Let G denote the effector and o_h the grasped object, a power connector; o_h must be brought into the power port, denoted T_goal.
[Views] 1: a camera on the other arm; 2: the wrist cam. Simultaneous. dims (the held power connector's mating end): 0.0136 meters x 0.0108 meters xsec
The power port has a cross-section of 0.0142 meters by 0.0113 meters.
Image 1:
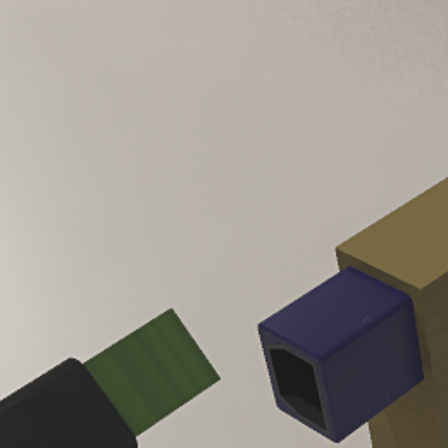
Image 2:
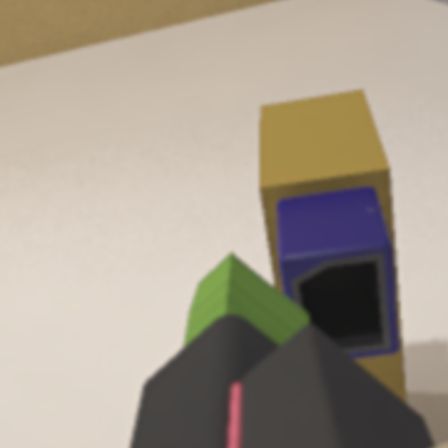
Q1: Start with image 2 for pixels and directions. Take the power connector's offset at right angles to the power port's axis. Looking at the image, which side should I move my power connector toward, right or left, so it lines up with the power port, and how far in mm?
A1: Right, 13.6 mm
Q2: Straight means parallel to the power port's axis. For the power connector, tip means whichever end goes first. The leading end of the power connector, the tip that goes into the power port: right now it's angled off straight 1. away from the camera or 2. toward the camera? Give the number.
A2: 2
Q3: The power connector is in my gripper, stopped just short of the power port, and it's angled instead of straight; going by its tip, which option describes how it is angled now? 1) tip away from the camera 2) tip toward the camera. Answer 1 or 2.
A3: 2
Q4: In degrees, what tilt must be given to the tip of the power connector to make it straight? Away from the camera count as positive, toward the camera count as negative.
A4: +3°
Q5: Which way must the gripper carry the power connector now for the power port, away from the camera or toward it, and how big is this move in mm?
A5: Away from the camera, 7.3 mm.
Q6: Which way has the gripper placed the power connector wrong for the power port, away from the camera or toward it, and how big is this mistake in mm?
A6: Toward the camera, 7.3 mm.
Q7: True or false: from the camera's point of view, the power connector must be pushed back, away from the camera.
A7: True
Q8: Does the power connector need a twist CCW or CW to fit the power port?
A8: It needs a 38° twist CW.
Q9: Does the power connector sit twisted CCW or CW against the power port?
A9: It sits twisted 38° CCW.
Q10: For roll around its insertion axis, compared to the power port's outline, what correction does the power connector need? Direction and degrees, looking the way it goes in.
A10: Clockwise 38°
